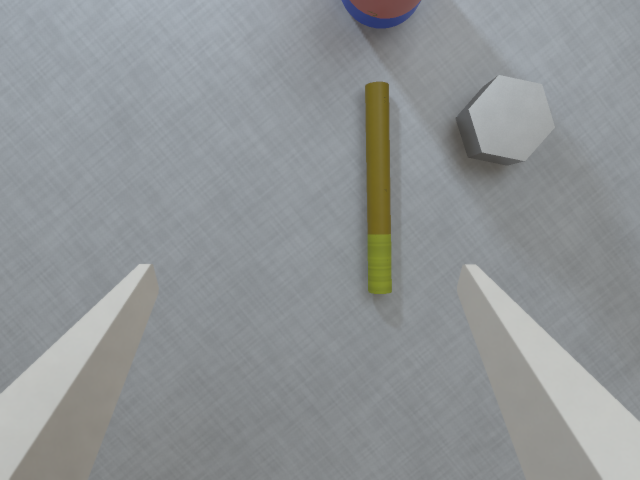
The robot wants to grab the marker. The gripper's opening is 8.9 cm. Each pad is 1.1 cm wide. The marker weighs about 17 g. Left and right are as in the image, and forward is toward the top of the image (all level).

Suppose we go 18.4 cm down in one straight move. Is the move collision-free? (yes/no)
no
